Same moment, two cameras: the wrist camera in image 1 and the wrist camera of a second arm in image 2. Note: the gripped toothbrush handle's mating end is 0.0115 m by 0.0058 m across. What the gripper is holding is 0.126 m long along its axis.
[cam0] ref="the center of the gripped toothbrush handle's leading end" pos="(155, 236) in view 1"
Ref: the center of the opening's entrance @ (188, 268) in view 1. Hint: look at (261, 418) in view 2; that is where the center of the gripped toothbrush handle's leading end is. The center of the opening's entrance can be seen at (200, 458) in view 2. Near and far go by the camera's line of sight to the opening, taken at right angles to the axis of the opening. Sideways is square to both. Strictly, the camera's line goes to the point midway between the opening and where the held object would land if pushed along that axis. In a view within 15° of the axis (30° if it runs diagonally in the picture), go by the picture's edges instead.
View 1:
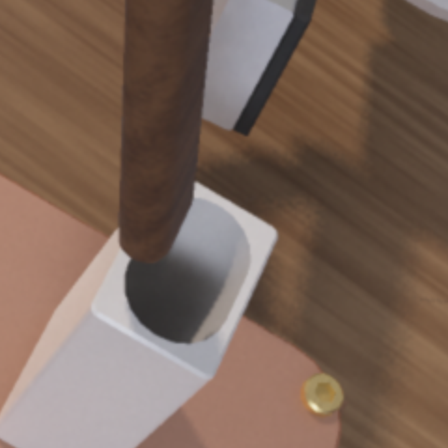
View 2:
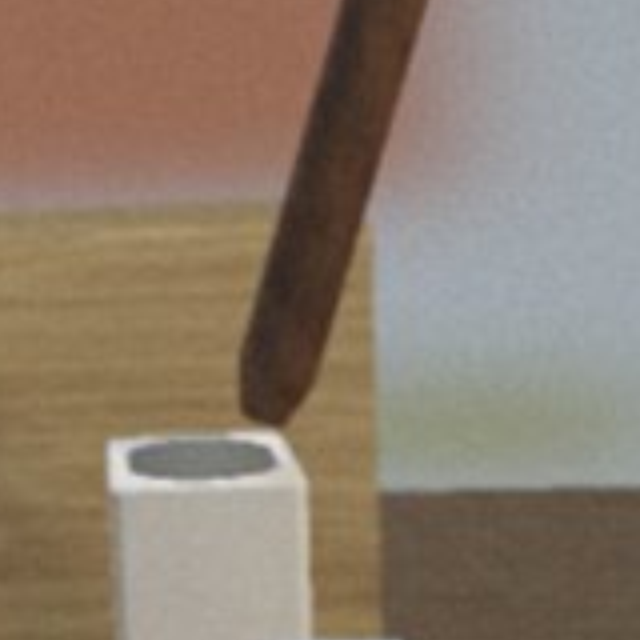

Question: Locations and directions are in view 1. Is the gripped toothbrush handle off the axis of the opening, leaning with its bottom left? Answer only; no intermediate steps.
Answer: no

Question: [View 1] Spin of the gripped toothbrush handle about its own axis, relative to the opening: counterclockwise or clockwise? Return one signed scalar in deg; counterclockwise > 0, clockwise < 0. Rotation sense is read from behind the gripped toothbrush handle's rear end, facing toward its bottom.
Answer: 1

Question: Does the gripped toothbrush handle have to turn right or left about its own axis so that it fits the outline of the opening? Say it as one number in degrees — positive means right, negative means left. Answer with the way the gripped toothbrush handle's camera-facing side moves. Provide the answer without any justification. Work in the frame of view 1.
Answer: -1

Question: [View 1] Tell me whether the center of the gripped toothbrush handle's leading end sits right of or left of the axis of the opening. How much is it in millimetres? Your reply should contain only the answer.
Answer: 5.0 mm left

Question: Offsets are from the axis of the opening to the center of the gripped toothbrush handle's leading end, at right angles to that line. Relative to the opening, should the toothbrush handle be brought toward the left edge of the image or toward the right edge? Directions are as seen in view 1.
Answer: It should be brought toward the right edge.

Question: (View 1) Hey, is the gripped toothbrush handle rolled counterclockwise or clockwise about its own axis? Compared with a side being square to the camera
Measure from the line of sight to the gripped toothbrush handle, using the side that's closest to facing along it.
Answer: clockwise
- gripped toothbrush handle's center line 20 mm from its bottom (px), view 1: (162, 130)
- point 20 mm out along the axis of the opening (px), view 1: (257, 192)
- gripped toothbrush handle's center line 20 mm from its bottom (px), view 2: (330, 183)
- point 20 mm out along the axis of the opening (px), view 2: (191, 216)
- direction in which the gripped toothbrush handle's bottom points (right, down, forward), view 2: [-0.26, 0.95, 0.14]
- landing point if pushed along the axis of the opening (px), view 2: (262, 454)
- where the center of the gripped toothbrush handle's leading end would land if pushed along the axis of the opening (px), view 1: (146, 247)
